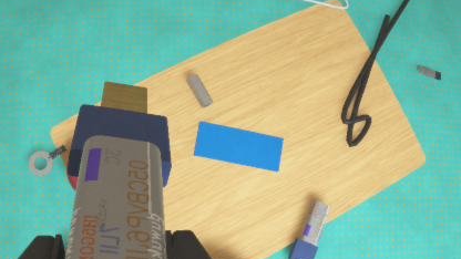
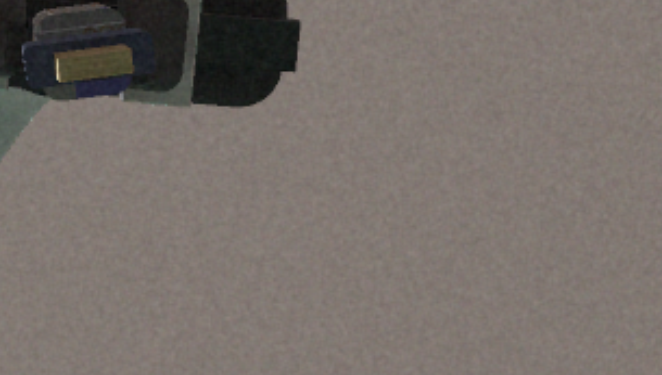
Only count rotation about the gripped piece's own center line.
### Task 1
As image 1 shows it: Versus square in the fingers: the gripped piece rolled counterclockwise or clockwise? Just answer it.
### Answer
Clockwise
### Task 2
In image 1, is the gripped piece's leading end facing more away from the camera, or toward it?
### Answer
Away
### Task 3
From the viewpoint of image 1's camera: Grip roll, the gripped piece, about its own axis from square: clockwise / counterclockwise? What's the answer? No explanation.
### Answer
Clockwise
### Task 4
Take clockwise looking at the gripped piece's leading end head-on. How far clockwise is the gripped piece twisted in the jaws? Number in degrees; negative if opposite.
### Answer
-13
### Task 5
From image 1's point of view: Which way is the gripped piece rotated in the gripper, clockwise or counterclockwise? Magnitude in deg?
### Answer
13° clockwise
